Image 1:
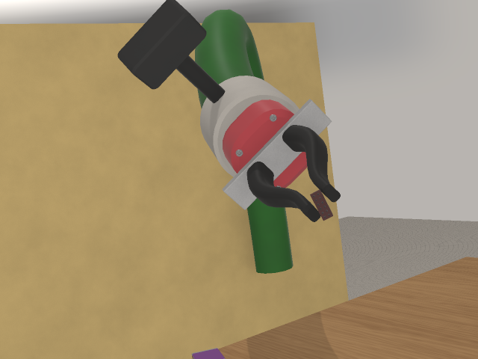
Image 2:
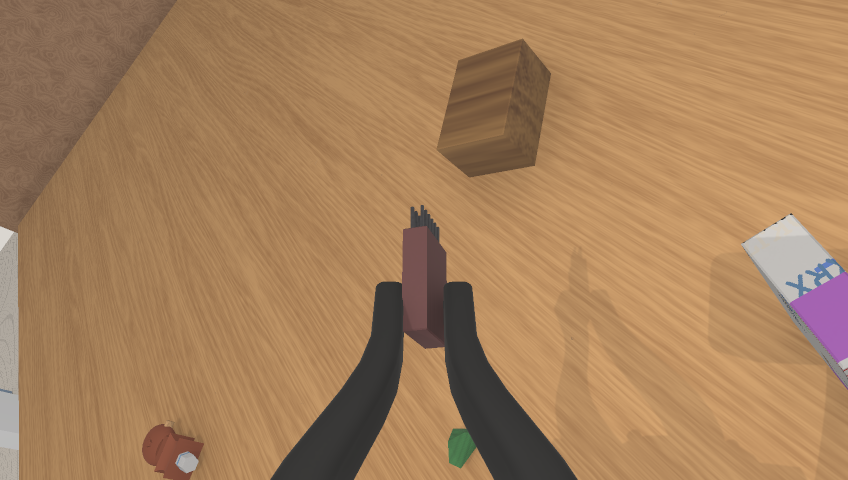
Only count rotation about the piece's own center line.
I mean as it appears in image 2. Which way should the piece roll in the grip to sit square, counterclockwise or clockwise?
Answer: clockwise
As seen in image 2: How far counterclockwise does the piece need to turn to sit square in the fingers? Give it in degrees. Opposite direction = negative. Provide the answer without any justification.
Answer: -18
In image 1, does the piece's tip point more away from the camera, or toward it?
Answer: toward
